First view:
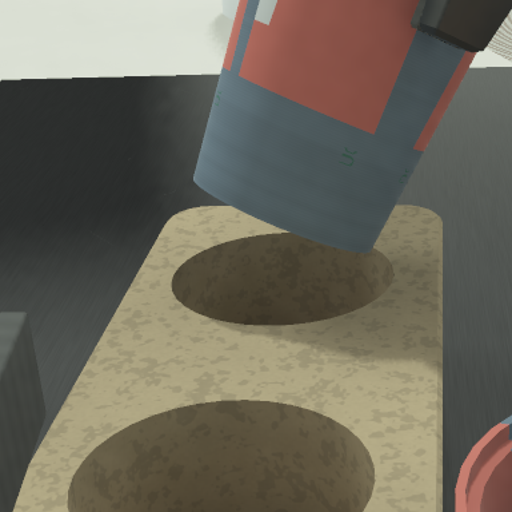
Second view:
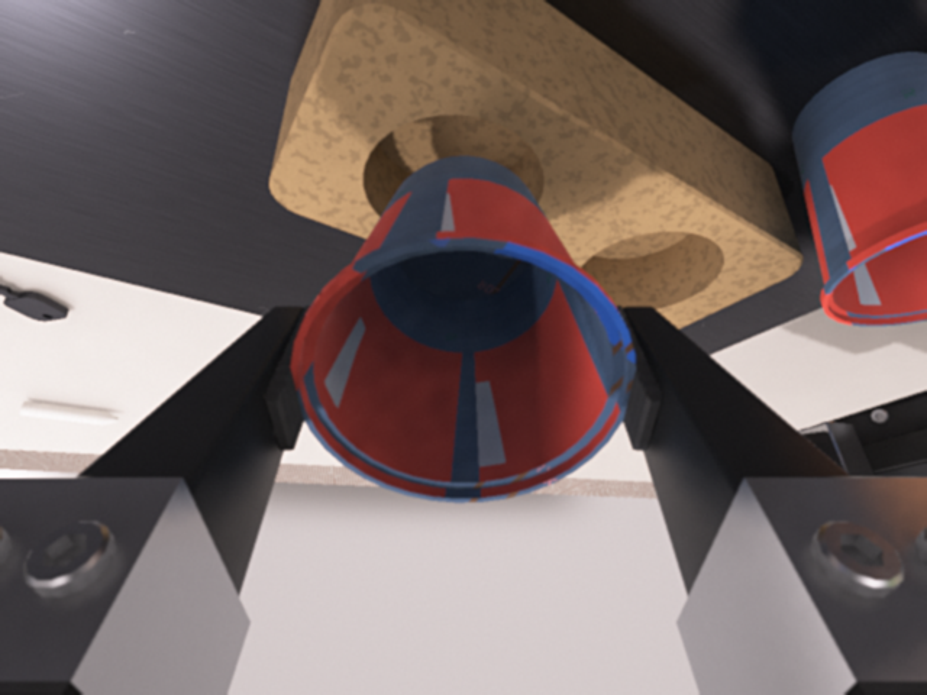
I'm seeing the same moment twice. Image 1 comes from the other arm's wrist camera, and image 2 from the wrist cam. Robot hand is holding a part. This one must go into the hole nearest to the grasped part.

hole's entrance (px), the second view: (453, 189)
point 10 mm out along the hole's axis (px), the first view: (279, 224)
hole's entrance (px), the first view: (282, 275)
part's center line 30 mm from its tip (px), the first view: (347, 49)

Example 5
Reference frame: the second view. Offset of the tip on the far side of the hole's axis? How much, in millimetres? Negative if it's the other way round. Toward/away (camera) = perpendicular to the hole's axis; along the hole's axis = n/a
0
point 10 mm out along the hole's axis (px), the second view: (453, 224)

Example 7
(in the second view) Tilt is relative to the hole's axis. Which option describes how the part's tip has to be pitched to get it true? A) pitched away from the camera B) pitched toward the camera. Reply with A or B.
B

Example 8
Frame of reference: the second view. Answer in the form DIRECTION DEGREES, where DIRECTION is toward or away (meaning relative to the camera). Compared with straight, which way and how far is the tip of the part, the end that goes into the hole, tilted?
away 28
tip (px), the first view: (283, 213)
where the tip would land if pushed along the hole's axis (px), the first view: (287, 279)
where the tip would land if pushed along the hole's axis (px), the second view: (463, 190)
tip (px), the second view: (463, 234)
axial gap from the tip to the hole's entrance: 13 mm

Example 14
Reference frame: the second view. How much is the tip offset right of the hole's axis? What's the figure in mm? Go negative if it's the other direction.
2

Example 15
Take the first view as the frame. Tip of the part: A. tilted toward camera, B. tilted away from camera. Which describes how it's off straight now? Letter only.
A
